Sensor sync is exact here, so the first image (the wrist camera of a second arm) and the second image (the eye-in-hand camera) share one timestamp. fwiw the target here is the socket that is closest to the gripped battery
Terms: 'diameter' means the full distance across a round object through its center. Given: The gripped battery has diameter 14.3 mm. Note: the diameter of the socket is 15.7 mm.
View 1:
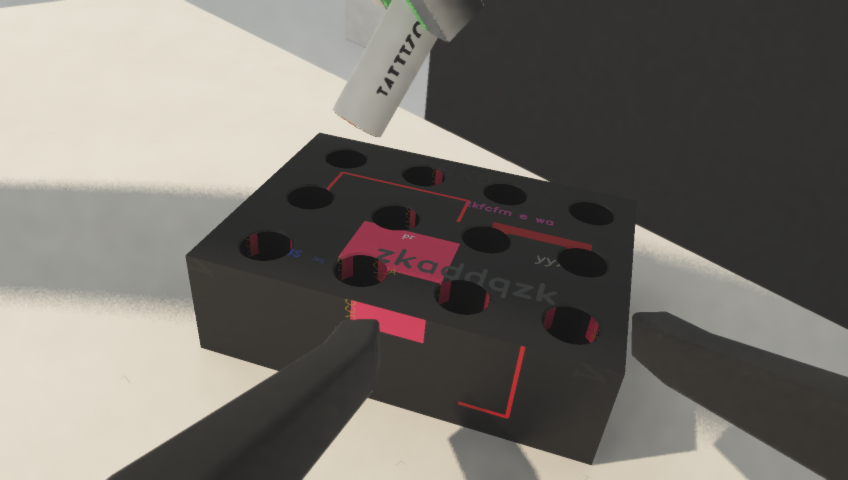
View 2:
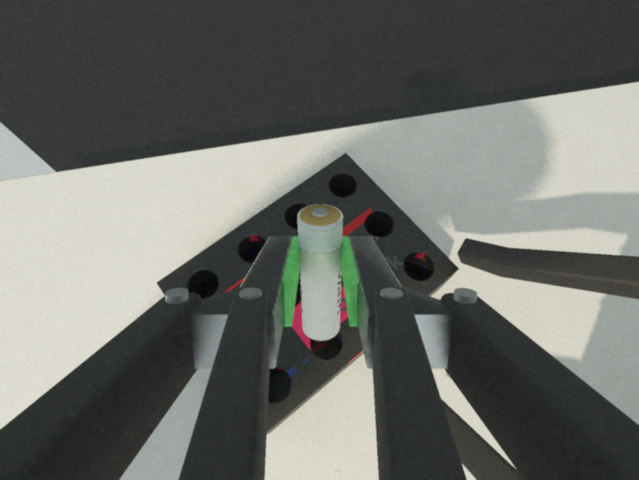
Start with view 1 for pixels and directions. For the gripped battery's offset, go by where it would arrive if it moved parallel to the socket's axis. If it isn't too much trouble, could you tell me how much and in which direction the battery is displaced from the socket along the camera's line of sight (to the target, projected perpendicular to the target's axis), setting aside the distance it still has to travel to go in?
2 mm away from the camera
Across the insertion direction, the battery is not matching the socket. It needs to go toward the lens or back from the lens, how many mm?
Toward the lens, 2 mm.
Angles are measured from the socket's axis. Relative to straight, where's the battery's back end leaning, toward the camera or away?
It's leaning away from the camera.
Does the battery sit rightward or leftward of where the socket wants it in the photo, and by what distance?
Leftward, 2 mm
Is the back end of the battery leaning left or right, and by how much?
Right, 28°
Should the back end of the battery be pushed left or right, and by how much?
Left, 28°
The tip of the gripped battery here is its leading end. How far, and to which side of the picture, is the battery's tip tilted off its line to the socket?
28° to the left
